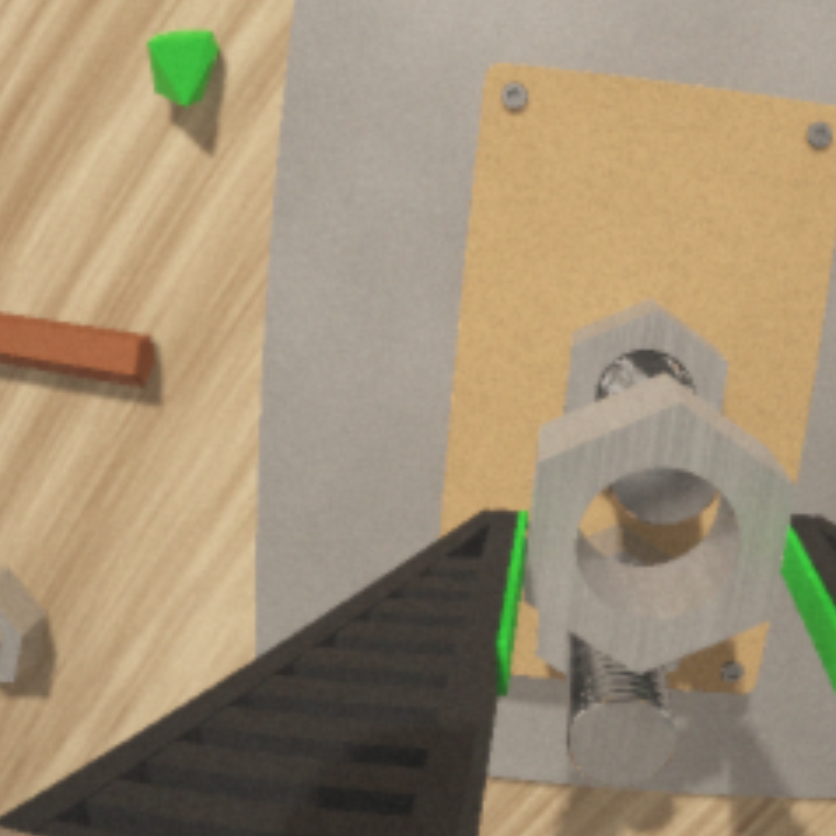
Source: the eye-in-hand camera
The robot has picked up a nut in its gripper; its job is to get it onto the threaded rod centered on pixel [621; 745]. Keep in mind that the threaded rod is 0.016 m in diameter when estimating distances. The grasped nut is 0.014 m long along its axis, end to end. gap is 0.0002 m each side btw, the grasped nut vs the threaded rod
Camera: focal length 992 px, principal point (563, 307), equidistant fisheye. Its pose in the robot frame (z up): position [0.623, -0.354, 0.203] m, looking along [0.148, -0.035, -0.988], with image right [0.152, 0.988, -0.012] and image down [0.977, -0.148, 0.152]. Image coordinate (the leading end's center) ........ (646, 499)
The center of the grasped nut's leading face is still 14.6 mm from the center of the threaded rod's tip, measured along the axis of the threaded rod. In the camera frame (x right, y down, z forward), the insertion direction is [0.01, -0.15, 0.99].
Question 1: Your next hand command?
Shift the nut 6.6 mm left and 42.3 mm away from the camera. Then push it straight on.
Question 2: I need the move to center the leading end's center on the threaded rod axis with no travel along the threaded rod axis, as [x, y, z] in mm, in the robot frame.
[42.1, -7.7, 0.0]
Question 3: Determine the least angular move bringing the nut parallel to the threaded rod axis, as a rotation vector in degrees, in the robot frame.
[1, 0, 0]
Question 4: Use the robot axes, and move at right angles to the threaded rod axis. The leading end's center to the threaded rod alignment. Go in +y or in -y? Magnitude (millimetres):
-y, 7.7 mm
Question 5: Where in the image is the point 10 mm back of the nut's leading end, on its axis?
(655, 532)
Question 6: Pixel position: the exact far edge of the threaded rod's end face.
(626, 784)
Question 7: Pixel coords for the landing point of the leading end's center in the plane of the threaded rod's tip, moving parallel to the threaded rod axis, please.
(638, 460)
